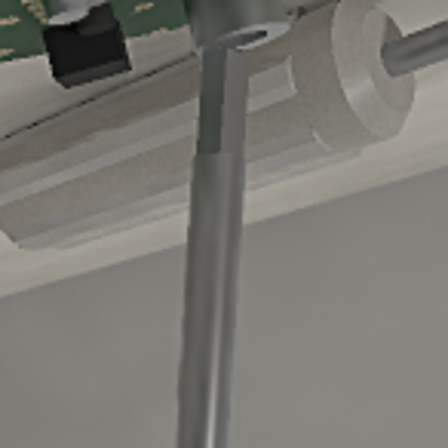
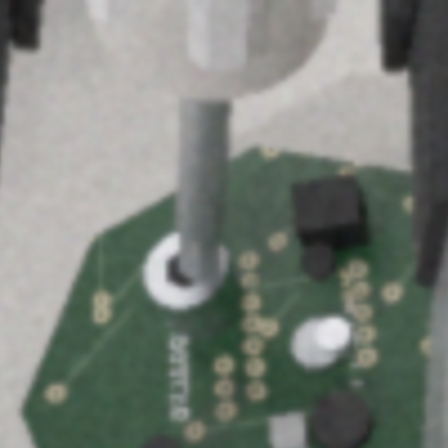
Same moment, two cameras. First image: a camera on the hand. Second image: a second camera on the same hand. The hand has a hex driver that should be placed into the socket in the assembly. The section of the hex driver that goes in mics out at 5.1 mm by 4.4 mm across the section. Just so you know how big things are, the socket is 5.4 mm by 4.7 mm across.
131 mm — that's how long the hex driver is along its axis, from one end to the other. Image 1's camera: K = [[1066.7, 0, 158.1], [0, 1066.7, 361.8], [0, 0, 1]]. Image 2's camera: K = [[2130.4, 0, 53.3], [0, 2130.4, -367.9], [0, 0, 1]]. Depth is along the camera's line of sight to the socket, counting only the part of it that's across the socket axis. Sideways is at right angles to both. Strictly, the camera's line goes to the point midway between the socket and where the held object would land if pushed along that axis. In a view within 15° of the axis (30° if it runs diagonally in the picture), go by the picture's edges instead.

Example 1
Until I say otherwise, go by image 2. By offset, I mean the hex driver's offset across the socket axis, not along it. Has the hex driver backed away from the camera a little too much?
No

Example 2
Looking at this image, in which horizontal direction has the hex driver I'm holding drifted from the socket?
To the right.

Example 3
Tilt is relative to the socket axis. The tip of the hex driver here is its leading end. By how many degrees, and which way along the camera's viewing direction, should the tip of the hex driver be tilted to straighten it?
14° toward the camera

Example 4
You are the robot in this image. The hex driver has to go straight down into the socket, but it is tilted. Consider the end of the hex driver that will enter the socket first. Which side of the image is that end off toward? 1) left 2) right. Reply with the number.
1

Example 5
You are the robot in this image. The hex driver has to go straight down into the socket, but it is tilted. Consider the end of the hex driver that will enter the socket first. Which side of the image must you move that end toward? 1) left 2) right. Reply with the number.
2

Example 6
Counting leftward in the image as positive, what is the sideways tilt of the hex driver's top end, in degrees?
-13°
